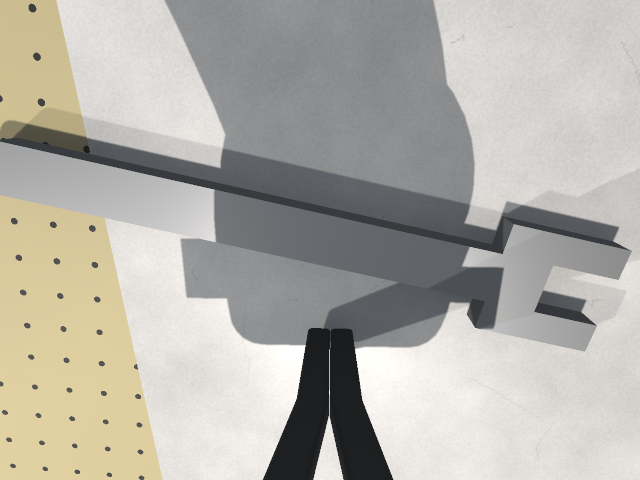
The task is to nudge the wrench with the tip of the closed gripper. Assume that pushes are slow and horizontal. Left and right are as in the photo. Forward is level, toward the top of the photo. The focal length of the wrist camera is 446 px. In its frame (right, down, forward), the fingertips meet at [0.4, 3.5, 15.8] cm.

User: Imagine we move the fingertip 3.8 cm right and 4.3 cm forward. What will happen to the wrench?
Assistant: It slides, and turns counterclockwise by about 15° (seen from above).
